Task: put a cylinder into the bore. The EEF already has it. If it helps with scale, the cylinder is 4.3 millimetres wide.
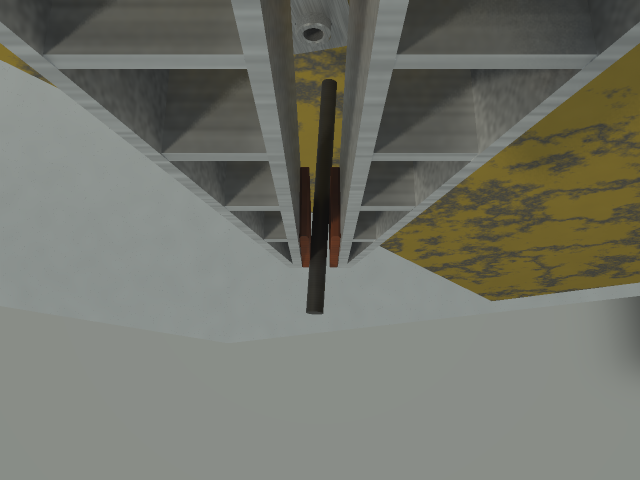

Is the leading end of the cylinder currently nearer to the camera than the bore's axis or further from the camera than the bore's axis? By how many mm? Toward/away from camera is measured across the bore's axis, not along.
Further, 5.1 mm

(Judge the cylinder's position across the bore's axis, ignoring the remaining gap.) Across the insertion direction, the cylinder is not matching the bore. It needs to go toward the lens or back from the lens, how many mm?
Toward the lens, 5.1 mm.

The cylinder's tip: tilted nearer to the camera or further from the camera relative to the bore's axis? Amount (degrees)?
Nearer, 1°

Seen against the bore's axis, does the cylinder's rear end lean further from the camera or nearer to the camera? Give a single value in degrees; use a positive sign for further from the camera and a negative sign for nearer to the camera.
1

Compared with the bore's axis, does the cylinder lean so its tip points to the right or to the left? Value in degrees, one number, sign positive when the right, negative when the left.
3

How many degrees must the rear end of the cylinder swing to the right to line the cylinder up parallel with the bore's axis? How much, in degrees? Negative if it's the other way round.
3
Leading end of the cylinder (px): [329, 83]
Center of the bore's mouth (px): [313, 35]
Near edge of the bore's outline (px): [313, 29]
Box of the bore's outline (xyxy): [303, 29, 323, 42]
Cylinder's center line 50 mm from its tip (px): [318, 256]
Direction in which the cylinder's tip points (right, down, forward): [0.06, -0.95, 0.30]
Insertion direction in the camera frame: [0.00, -0.95, 0.31]

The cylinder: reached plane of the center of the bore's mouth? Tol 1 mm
No
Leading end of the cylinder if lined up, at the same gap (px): [313, 72]
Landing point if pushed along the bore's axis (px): [329, 47]
